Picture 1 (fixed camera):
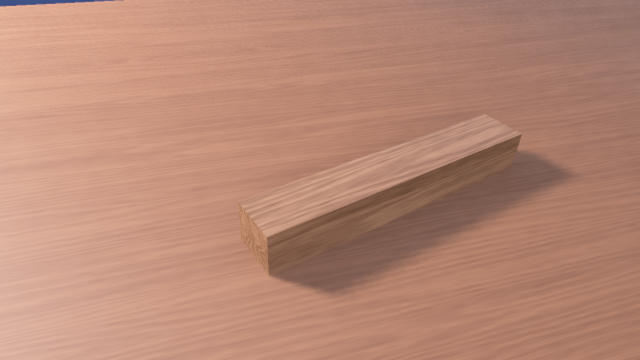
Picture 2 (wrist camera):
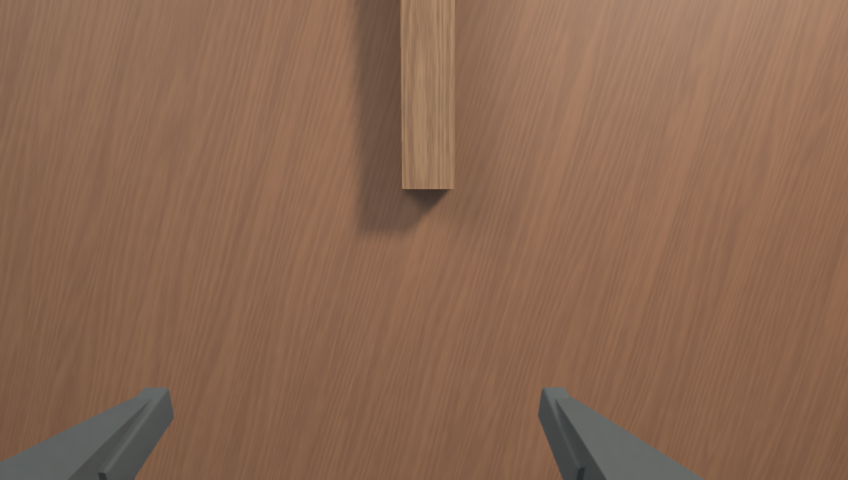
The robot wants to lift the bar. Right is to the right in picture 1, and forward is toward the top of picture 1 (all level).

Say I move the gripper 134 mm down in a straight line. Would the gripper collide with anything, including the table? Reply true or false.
false
